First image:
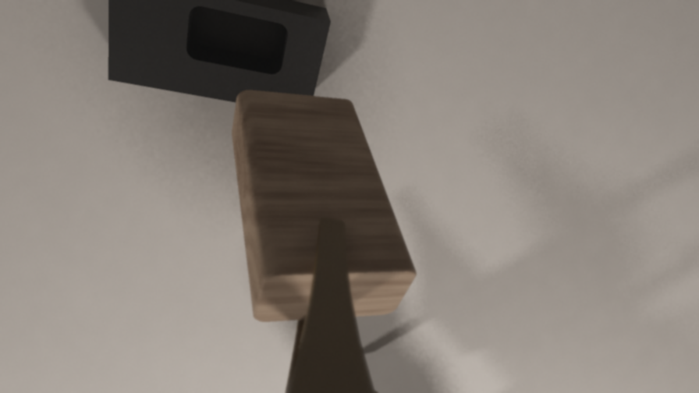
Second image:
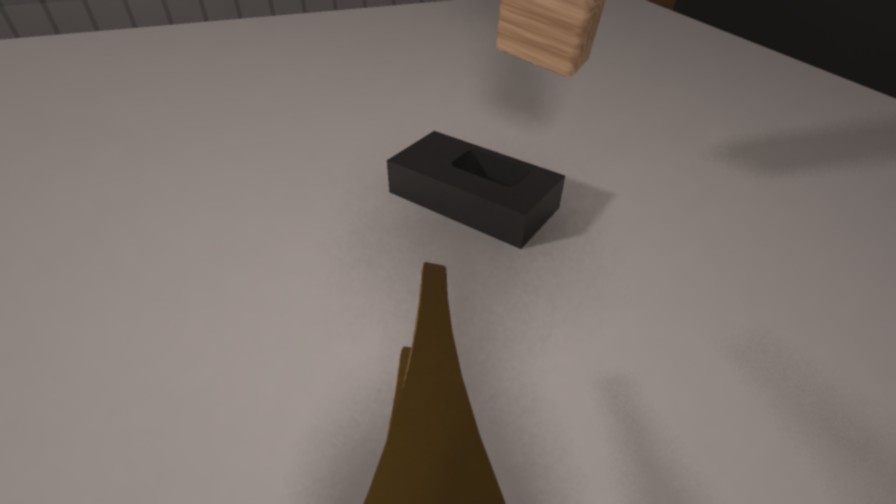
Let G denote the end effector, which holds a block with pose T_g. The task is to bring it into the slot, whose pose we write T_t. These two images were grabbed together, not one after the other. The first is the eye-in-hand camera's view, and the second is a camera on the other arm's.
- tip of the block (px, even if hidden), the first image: (292, 119)
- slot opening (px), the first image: (237, 41)
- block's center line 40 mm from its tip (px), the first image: (314, 206)
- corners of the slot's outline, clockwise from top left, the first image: (189, 3), (289, 25), (280, 76), (185, 57)
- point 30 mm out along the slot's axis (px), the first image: (233, 66)
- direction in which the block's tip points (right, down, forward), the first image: [-0.22, -0.72, 0.65]
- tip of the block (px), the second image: (541, 52)
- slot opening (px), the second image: (490, 167)
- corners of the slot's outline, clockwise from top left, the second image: (448, 164), (470, 148), (533, 169), (512, 188)
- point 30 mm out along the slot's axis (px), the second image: (494, 116)
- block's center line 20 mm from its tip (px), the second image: (550, 8)
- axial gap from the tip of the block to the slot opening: 67.0 mm
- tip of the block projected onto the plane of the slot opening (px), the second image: (525, 179)
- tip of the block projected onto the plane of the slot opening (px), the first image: (287, 51)

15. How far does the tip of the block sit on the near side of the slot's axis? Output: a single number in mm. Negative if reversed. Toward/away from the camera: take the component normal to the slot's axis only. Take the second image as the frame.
9.8

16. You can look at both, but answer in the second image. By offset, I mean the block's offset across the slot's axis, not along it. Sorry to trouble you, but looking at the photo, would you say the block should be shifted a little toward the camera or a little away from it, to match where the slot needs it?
away

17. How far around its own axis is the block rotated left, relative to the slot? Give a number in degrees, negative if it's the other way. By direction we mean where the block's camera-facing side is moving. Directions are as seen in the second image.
-1

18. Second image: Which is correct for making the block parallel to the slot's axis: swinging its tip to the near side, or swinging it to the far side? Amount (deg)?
near side, 14 degrees

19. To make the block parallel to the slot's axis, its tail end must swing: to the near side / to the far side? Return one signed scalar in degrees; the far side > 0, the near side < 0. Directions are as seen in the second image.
14

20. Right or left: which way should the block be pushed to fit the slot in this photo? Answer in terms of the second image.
It should be pushed to the left.

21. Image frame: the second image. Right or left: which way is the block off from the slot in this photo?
It's off to the right.

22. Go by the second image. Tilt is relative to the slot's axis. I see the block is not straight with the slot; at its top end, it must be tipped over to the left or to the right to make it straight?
It must be tipped to the left.

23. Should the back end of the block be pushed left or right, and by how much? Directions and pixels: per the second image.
Left, 3°

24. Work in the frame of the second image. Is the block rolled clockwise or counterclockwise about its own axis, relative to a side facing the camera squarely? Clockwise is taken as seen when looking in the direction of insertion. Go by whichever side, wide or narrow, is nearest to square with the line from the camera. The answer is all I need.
clockwise

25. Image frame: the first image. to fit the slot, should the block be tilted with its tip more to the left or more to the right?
right
